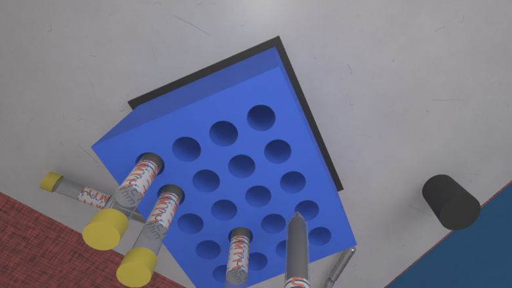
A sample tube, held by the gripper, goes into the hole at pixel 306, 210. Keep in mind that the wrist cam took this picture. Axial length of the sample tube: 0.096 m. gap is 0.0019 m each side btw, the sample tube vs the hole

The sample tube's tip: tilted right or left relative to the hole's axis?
right
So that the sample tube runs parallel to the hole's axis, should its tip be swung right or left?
left
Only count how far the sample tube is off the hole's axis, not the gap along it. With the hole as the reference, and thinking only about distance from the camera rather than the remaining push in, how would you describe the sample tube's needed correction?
Further from the camera
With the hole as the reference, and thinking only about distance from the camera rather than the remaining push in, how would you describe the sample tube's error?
Closer to the camera than the target
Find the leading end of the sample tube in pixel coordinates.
(297, 213)
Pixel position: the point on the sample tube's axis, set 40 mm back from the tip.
(297, 272)
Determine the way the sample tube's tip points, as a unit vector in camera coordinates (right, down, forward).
[0.00, -0.36, 0.93]
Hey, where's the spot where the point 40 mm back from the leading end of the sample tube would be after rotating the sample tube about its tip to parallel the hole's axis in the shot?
(305, 271)
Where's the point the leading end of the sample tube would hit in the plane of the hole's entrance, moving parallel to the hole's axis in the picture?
(295, 203)
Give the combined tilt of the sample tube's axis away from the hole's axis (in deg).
5 degrees
